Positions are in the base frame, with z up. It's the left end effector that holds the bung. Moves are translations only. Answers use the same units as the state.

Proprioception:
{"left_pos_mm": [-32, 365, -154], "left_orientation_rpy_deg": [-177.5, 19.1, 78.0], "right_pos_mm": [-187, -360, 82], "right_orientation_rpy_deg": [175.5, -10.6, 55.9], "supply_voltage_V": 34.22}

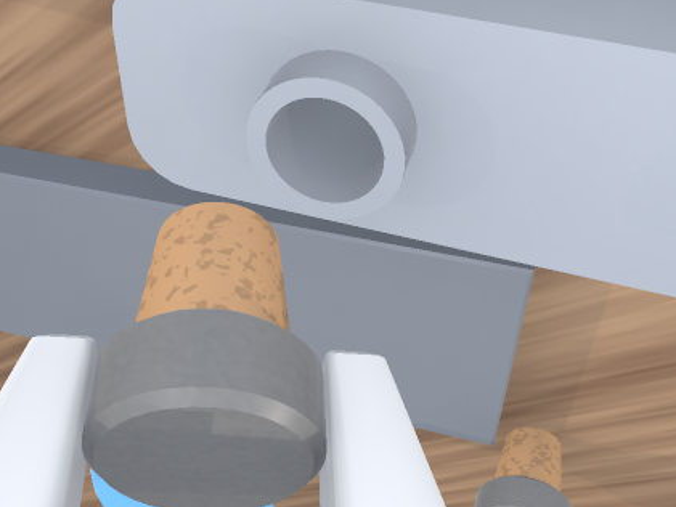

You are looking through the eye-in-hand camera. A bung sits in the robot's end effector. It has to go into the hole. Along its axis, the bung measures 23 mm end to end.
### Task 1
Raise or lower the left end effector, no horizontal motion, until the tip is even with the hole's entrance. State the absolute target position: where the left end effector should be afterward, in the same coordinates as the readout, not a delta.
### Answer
[-32, 365, -174]
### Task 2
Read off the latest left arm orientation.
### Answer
[-177.5, 19.1, 78.0]
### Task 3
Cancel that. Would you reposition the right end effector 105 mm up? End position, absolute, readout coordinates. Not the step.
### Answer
[-187, -360, 187]
